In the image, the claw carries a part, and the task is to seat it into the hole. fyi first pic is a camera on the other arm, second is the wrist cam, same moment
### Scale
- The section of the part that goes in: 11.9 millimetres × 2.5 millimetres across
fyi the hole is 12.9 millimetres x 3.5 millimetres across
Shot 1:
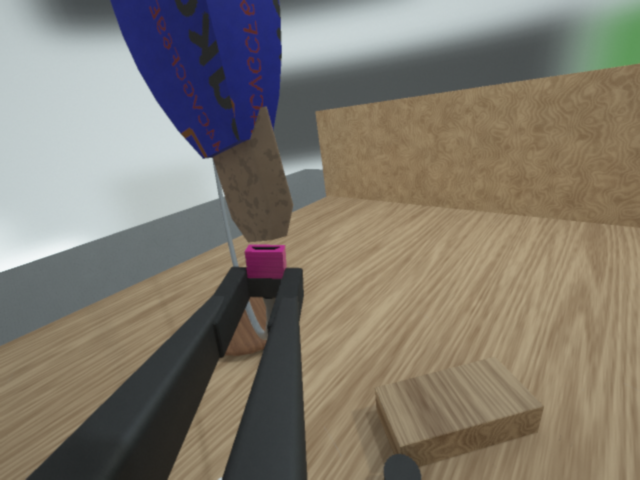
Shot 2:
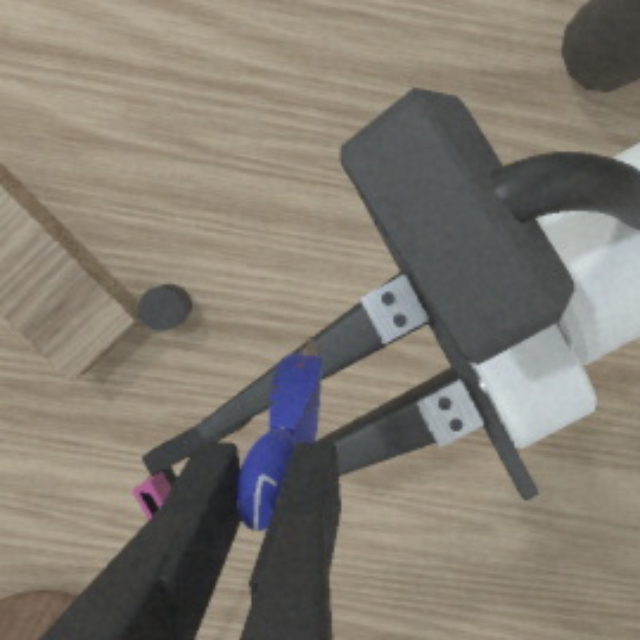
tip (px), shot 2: (315, 352)
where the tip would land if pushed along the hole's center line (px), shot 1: (283, 432)
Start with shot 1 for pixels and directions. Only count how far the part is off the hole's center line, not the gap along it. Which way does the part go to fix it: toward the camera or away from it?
Away from the camera, 80.3 mm.
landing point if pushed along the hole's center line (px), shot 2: (325, 342)
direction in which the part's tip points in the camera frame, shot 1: [0.25, 0.95, 0.18]
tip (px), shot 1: (263, 239)
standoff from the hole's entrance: 39.9 mm
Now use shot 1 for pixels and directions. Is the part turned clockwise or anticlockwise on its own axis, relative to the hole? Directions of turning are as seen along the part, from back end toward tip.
clockwise
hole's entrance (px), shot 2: (152, 506)
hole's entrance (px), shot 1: (265, 248)
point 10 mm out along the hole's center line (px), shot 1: (263, 226)
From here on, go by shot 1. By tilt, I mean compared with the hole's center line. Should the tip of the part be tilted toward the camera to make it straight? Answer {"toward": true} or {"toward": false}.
{"toward": false}
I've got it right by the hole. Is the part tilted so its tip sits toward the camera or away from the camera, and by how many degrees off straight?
Tip toward the camera, 15°
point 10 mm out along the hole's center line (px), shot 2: (142, 516)
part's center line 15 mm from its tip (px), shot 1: (229, 123)
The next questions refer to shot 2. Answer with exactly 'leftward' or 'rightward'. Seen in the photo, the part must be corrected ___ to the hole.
leftward
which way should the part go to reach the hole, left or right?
left
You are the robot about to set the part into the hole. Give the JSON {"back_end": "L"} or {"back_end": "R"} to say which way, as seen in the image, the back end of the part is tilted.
{"back_end": "L"}
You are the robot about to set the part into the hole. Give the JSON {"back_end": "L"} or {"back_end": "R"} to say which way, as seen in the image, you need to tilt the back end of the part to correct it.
{"back_end": "R"}
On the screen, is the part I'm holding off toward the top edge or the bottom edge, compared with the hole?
top
